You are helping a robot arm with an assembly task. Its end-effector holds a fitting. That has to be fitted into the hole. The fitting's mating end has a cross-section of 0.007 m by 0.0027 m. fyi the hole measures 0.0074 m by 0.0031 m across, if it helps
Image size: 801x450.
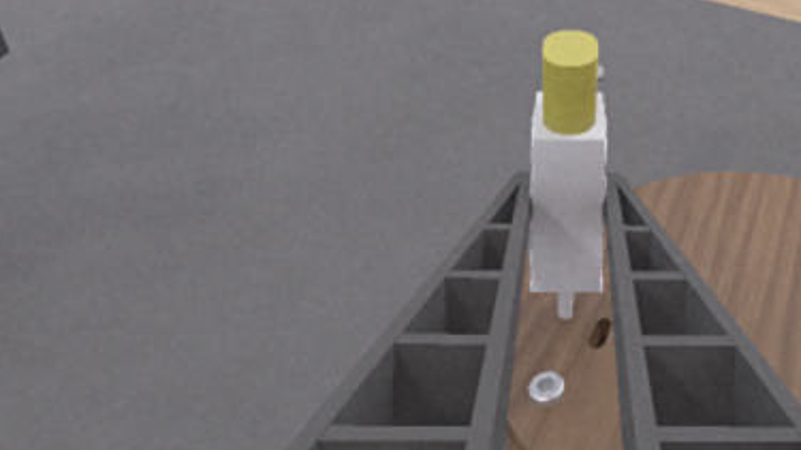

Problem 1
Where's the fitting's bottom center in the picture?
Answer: [565, 305]
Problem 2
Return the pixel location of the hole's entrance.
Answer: [600, 333]
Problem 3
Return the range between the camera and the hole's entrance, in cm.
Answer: 18.1 cm
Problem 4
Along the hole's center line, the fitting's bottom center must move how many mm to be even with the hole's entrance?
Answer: 1.1 mm
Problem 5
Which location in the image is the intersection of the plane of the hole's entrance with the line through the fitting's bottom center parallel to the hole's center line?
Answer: [566, 310]
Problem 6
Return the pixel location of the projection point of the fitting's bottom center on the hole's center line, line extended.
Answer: [599, 328]
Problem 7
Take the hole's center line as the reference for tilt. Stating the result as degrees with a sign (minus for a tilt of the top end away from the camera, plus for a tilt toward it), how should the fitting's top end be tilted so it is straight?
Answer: -4°
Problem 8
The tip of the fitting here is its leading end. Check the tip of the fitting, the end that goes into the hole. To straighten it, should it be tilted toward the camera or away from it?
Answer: Toward the camera
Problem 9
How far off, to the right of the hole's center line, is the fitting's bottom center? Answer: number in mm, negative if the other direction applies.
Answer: -5.7
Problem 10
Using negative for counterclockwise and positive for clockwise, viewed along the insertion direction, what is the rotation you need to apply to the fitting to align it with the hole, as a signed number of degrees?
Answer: +20°
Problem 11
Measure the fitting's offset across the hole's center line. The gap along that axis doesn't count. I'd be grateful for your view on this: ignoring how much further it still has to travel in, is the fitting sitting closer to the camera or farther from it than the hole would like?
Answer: farther
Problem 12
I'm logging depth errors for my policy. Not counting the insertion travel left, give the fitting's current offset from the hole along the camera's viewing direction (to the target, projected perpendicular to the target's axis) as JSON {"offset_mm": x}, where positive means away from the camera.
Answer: {"offset_mm": 7.3}
